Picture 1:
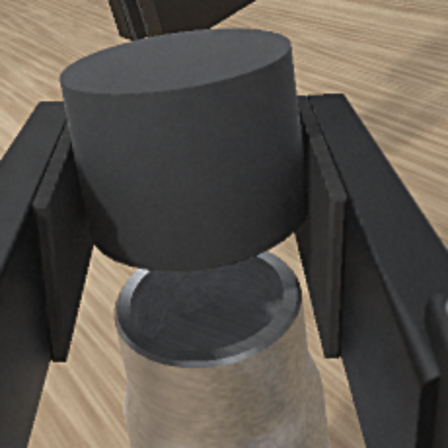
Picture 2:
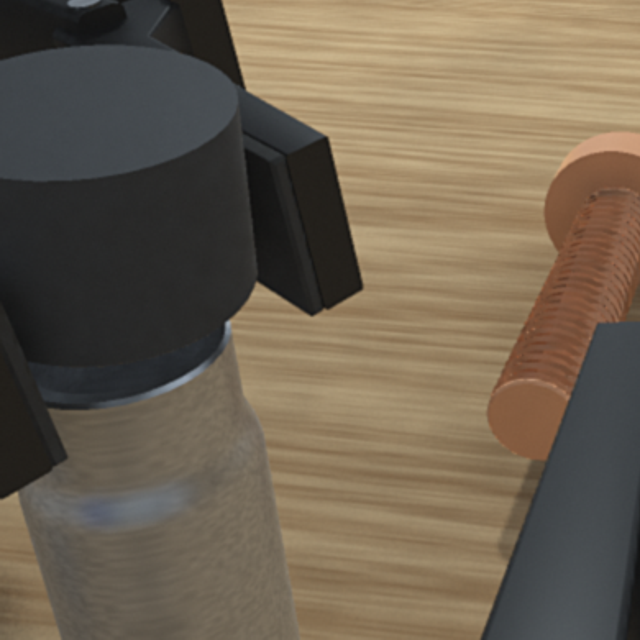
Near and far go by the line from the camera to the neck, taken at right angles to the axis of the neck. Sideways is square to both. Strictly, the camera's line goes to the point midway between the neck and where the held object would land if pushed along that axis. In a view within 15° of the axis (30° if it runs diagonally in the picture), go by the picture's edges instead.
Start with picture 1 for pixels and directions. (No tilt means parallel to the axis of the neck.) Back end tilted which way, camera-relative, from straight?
Away from the camera.

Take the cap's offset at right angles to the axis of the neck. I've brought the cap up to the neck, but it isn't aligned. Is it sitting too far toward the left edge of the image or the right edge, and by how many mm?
The right edge, 0.8 mm

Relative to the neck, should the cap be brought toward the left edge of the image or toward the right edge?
It should be brought toward the left edge.

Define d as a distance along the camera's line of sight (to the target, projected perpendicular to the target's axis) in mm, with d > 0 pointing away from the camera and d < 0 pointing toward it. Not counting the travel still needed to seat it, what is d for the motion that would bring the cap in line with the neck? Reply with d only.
-5.0
